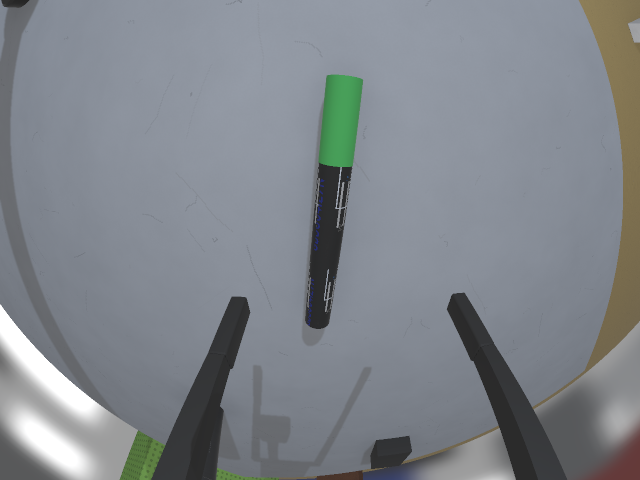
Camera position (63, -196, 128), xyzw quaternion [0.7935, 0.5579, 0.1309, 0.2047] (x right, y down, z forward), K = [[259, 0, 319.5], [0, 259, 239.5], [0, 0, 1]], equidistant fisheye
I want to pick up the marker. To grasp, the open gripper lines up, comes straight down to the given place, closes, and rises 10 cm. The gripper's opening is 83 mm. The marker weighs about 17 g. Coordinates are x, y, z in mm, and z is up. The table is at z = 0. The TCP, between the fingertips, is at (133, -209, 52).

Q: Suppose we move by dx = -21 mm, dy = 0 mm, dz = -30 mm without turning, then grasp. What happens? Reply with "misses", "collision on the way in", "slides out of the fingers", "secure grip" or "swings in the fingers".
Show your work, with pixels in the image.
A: Open fingertips: (243, 228) and (421, 227)
Their height above the table: 23 mm
Way in: clear.
Between the pads: nothing. They close 7 mm short of it.
Answer: misses
